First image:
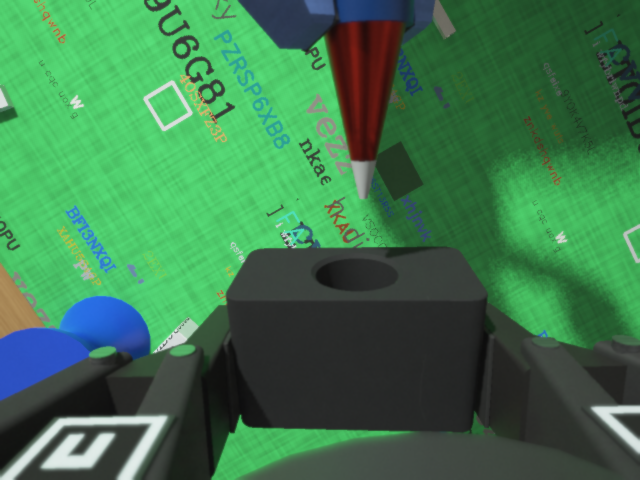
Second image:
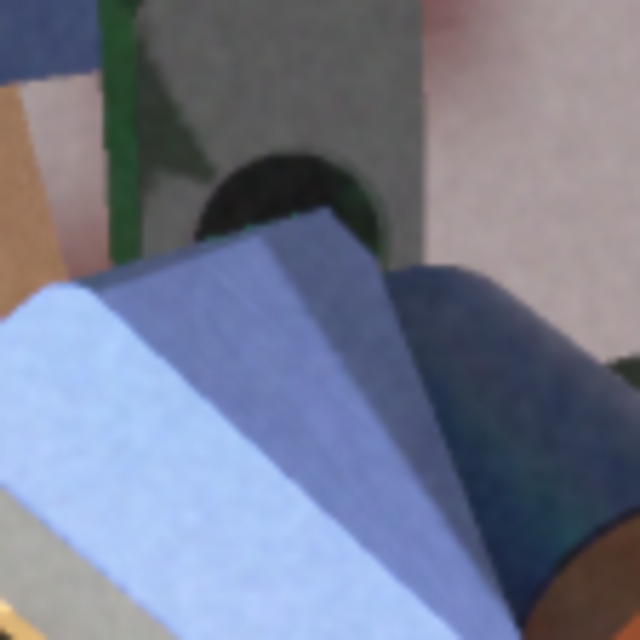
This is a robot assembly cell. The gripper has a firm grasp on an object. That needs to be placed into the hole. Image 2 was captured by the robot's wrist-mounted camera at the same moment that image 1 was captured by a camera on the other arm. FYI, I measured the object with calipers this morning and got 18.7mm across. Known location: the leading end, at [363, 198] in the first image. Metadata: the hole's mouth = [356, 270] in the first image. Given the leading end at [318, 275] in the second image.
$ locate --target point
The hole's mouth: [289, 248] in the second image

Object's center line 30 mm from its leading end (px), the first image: [363, 47]
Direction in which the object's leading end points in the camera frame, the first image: [0.04, 0.94, 0.35]
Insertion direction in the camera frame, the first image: [0.04, 0.94, 0.35]
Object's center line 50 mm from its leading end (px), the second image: [499, 473]
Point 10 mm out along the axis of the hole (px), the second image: [311, 273]
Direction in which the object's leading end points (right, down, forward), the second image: [-0.26, -0.30, 0.92]
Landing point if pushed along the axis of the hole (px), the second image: [280, 233]
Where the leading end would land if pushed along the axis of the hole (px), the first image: [363, 268]

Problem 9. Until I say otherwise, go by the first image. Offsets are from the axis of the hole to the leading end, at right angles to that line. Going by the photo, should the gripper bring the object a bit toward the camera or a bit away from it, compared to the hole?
A bit toward the camera, 0.9 mm.

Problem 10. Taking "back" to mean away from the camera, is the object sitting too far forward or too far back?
too far back

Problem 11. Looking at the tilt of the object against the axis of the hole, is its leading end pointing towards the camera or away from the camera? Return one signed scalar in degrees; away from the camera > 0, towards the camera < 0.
0.0
